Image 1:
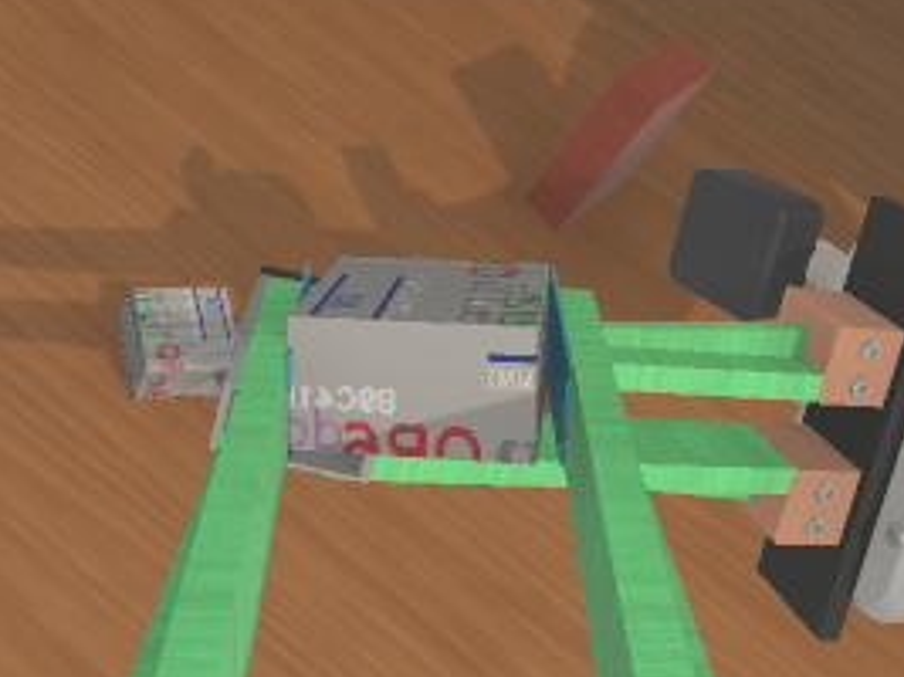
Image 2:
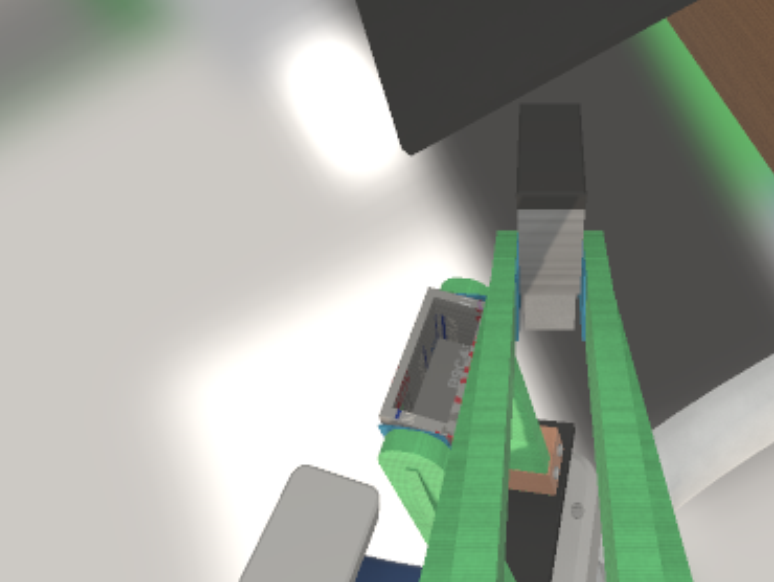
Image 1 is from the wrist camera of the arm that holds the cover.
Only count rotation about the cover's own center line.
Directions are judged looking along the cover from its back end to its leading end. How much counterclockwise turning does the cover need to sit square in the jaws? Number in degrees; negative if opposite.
-2
